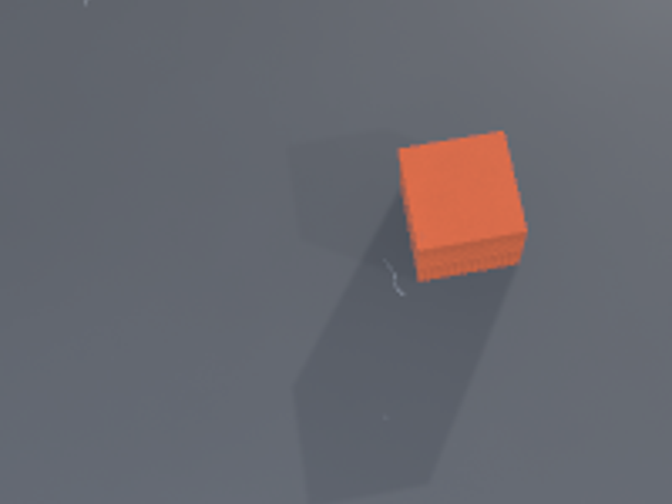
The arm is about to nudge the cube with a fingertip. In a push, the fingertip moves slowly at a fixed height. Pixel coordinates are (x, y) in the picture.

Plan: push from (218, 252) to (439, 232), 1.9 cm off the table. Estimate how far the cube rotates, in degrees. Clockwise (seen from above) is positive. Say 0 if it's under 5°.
-21
